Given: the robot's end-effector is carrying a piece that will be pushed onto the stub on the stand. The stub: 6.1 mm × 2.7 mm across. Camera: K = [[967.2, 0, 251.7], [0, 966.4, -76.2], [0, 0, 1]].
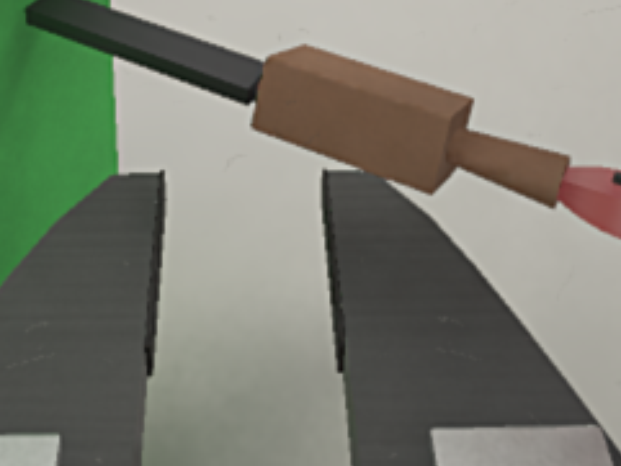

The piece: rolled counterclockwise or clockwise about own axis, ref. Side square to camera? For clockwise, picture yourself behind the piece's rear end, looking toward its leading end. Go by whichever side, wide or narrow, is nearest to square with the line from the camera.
Counterclockwise

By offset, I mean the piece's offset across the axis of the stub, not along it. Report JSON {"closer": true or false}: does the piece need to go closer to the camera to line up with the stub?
{"closer": false}

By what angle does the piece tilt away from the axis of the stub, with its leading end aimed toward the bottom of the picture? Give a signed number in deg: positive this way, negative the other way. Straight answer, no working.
0.6

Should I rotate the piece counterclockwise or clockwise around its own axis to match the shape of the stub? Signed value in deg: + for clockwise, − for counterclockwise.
-24.4

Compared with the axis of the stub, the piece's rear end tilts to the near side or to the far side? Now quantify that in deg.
0.7° to the far side

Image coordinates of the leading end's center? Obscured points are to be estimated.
(277, 84)

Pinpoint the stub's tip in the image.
(264, 86)

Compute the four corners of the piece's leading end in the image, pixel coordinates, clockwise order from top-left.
(265, 54), (304, 42), (288, 110), (248, 129)

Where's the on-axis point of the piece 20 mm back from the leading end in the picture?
(434, 138)

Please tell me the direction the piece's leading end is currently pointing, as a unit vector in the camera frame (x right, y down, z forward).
[-0.88, -0.24, 0.40]

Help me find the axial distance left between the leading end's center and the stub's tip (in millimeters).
2.3

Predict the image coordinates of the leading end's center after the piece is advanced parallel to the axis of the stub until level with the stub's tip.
(261, 78)

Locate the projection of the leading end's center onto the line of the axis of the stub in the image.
(280, 92)
